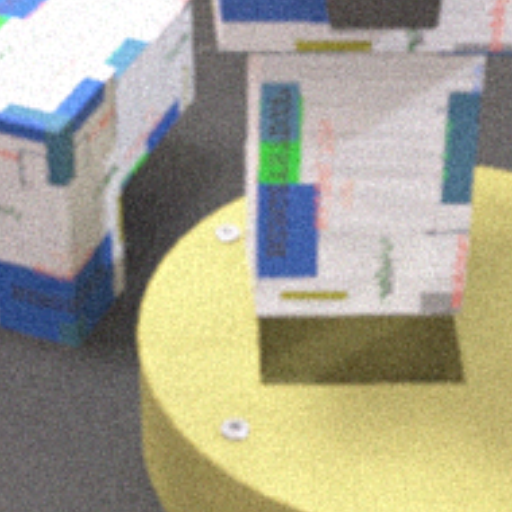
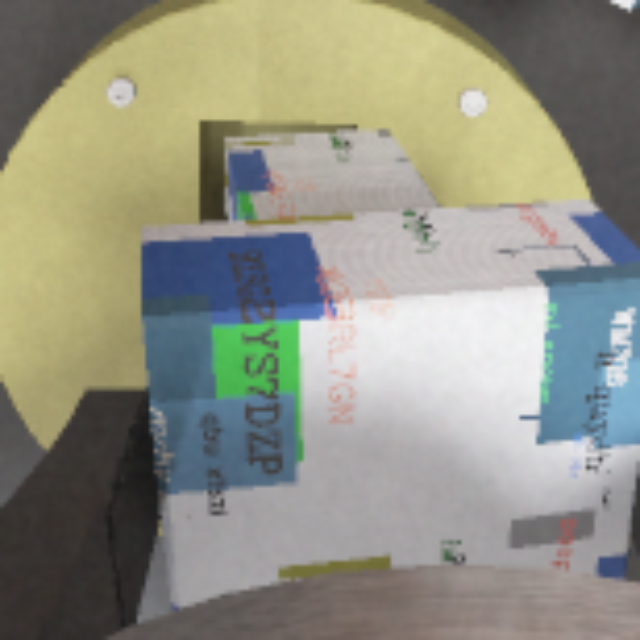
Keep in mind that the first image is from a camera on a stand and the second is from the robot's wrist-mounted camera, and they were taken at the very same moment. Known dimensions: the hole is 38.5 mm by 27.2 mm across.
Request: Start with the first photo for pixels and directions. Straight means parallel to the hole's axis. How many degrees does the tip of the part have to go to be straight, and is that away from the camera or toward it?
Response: 8°, away from the camera
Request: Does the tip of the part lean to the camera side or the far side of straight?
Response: It leans to the camera side, by 8°.
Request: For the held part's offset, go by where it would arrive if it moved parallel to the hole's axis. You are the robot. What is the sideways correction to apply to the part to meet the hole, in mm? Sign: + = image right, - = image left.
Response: +2.0 mm
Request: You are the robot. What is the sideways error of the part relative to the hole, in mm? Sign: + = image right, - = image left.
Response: -2.0 mm
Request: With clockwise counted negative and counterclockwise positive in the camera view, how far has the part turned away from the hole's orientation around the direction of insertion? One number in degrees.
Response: +2°
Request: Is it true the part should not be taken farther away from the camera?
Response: Yes
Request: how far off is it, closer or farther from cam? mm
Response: farther, 5.4 mm
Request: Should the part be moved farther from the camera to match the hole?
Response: No
